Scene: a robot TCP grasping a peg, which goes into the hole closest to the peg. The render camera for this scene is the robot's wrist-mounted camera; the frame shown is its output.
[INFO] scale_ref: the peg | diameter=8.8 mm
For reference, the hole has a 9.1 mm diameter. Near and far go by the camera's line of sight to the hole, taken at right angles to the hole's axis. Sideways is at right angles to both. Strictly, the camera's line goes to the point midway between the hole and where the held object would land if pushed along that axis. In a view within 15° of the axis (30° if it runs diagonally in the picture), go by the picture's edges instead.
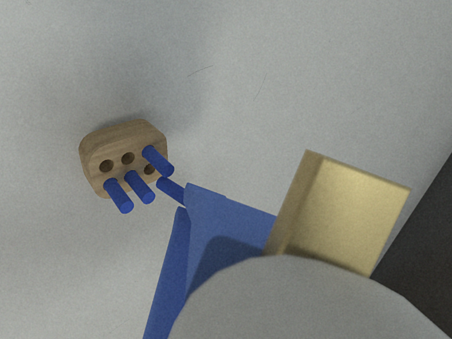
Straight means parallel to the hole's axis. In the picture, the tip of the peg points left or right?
left

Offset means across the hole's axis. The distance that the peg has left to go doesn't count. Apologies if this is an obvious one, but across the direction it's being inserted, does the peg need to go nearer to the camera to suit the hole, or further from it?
further
